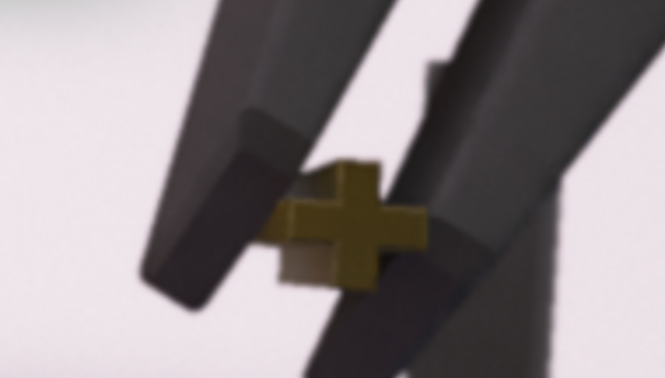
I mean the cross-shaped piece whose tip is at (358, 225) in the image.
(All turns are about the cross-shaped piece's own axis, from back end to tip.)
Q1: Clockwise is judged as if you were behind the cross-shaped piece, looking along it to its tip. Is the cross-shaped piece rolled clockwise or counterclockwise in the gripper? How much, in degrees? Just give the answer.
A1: clockwise, 28°
